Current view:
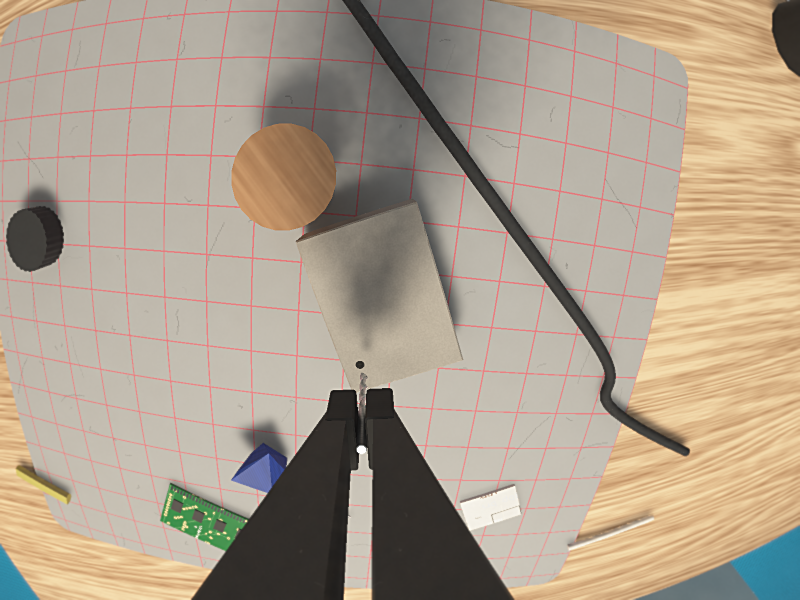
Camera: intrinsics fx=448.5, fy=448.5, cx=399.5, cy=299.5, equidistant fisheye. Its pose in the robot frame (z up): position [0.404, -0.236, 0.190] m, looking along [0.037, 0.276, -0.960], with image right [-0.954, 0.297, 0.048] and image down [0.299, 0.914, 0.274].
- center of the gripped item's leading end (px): [364, 375]
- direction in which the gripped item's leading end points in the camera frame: [-0.06, -0.28, 0.96]
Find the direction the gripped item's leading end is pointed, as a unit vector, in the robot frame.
[0.01, -0.01, -1.00]
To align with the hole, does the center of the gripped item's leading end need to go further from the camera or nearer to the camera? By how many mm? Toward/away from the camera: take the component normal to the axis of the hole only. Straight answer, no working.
0 mm
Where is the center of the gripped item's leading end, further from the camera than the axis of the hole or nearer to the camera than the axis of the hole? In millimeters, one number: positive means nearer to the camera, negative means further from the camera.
0
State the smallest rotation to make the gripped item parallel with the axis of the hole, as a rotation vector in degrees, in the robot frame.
[0, 0, 0]
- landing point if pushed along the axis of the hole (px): [364, 364]
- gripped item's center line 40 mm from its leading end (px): [362, 431]
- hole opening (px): [360, 364]
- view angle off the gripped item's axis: 25.7°
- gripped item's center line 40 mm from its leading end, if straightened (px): [360, 431]
